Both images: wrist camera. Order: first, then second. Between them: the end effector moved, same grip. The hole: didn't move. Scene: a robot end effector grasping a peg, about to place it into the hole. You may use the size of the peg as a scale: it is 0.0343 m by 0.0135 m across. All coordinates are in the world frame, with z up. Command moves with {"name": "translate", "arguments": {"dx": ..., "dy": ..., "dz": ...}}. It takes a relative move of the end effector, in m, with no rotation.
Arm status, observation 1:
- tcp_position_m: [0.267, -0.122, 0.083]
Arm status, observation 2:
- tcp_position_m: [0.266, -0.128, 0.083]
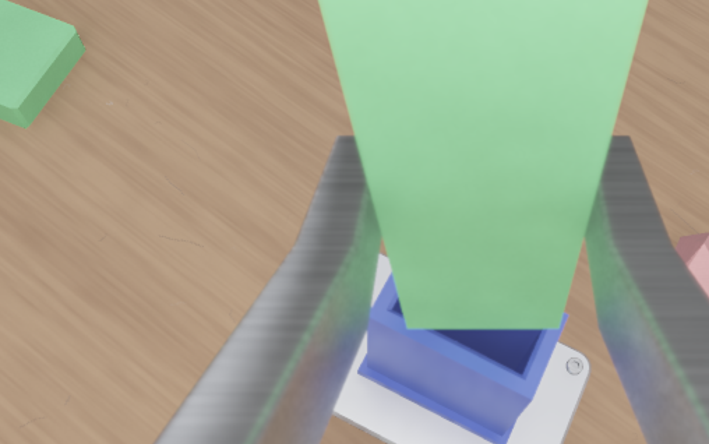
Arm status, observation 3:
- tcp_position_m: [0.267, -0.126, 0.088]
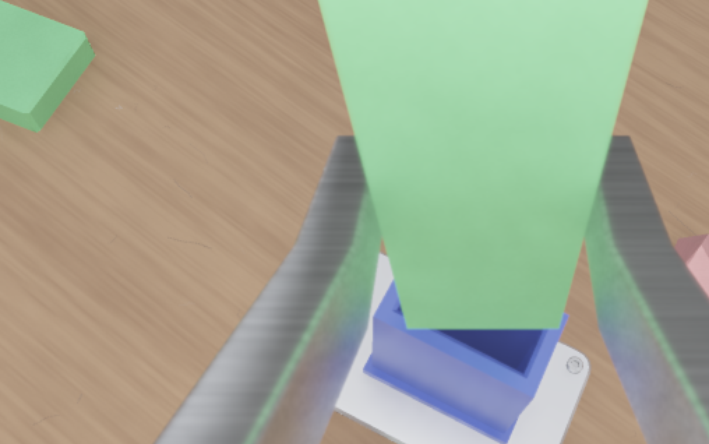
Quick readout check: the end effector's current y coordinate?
-0.126 m
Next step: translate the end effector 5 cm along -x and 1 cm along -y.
{"name": "translate", "arguments": {"dx": -0.050, "dy": -0.010, "dz": 0.000}}
